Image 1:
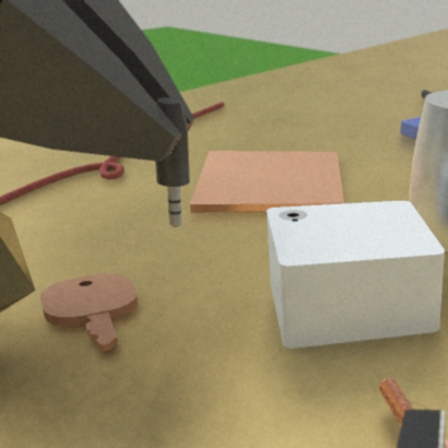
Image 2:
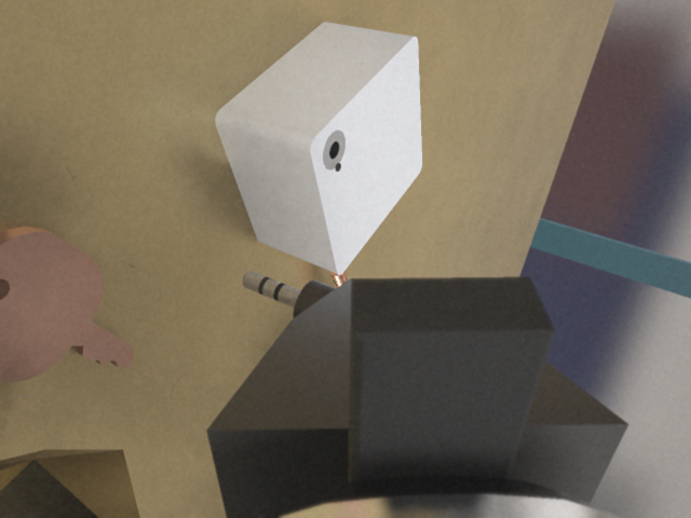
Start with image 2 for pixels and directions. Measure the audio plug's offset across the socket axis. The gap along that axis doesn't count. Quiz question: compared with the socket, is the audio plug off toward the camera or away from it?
Toward it
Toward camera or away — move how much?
16.8 mm away from the camera.
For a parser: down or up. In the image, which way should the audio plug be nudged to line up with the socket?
up
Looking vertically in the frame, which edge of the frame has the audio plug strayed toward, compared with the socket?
The bottom edge
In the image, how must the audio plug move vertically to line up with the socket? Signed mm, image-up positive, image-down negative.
+31.1 mm
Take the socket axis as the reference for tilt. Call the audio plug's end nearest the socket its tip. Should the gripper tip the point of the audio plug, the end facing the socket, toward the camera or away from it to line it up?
Away from it
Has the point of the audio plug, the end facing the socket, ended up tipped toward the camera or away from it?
Toward the camera
